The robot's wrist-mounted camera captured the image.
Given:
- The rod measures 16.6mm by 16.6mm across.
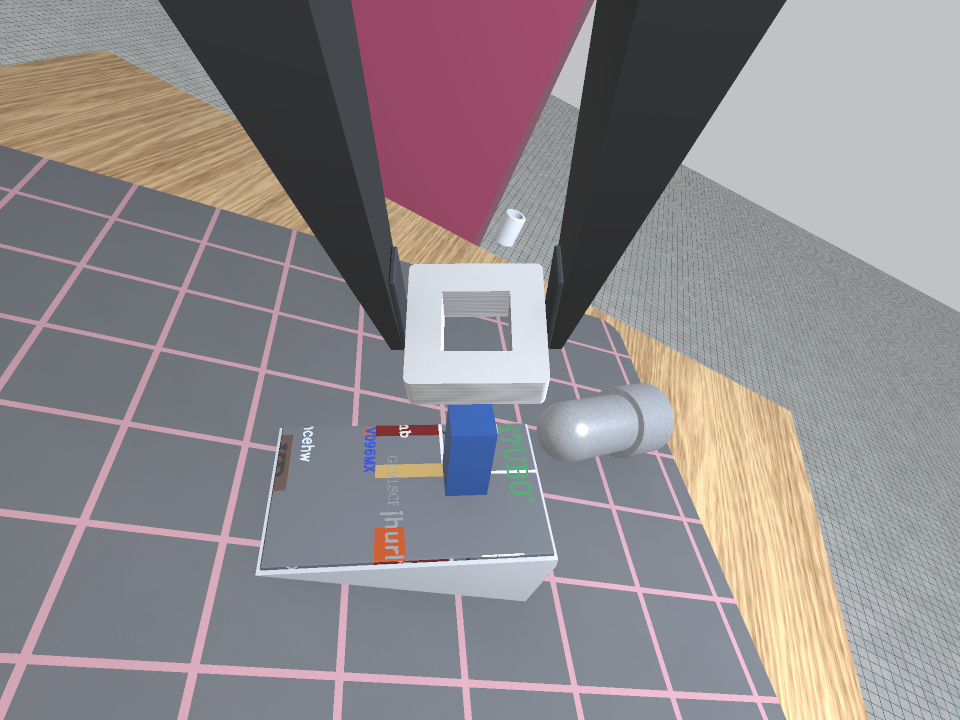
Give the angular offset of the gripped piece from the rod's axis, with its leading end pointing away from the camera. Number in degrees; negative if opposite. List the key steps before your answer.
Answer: If it were straight, the gripped piece would be seen about 50° from end-on
It's seen about 29° from end-on
Its rear end leans 50 - 29 = 21° nearer to the camera, so its leading end points further from the camera
Final answer: 21
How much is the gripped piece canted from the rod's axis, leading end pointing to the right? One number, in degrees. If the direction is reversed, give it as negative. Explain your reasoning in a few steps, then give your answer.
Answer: Leading end at (476,344)
10 mm back along its center line: (476,328)
If it were straight, that would be at (479,320)
The difference has a component of 2.1 px to the left
At about 3.22 px/mm, that's 2.1 / 3.22 = 0.7 mm
Its rear end leans asin(0.7 / 10) = 4° that way, so its leading end points to the right
Final answer: 4
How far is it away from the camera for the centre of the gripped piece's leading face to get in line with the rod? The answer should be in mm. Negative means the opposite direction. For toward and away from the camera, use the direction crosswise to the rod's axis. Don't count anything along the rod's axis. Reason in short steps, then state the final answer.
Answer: Leading end at (476,344), rod at (472,418)
Gap along the axis ≈ 37.9 mm
Pushed straight on, it lands at (466,424)
Its miss has a component of 6.2 px nearer to the camera
Scale that way ≈ 2.01 px/mm
Offset = 6.2 / 2.01 = 3.1 mm
Final answer: 3.1
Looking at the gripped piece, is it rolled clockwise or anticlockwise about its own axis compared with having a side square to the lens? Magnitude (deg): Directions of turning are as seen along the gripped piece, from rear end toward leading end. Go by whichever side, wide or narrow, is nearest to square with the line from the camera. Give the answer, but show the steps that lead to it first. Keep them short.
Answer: Across its leading end, its midline runs from (411,345) to (541,344)
Square to the camera, that would run from (411,345) to (541,344)
So it's rolled about 0°
Final answer: 0°
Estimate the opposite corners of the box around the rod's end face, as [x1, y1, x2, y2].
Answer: [448, 402, 497, 436]
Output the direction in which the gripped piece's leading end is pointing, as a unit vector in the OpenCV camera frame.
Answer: [0.00, 0.47, 0.88]
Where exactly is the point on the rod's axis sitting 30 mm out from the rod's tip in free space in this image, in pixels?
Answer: (480,357)
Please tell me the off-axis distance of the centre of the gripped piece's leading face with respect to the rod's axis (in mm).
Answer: 3.7
